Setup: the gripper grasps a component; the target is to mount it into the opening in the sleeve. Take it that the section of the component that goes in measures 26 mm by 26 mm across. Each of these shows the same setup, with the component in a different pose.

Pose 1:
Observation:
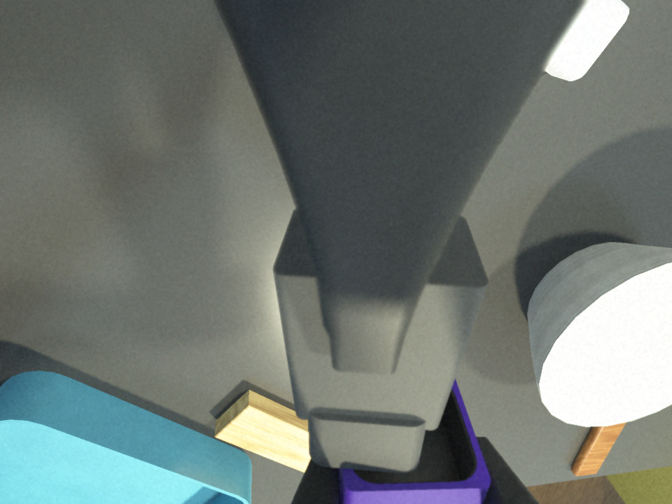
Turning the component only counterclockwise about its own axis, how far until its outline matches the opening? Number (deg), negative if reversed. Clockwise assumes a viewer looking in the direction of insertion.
7
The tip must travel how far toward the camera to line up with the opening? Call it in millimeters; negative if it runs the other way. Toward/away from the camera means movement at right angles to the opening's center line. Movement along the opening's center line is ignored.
-3
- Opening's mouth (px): (406, 424)
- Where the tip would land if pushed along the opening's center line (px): (363, 426)
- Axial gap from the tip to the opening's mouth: 1 mm

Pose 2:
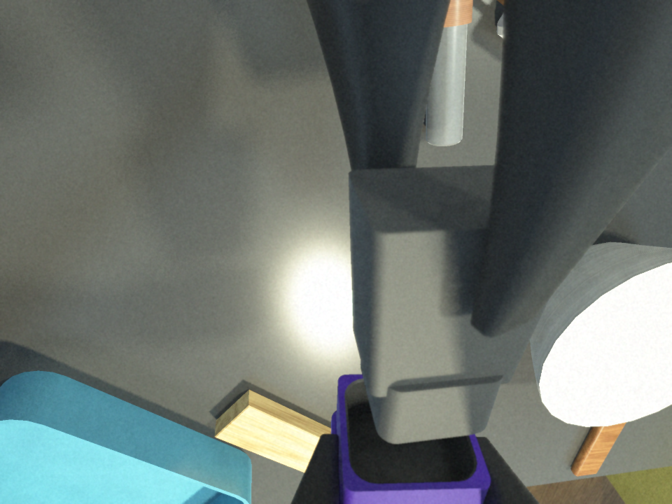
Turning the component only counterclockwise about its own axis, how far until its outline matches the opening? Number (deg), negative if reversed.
-6
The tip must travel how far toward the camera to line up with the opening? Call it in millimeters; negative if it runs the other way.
1
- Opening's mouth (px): (406, 424)
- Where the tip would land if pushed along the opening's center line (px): (413, 421)
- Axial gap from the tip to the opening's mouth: 11 mm

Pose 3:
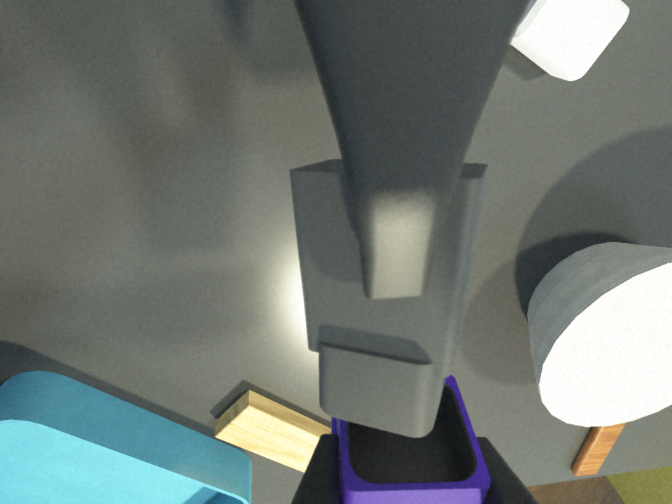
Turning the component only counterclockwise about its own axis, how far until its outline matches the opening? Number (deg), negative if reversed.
24
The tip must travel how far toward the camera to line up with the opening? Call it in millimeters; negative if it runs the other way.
-2
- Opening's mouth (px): (406, 424)
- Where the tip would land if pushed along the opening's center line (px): (380, 426)
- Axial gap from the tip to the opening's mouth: 12 mm
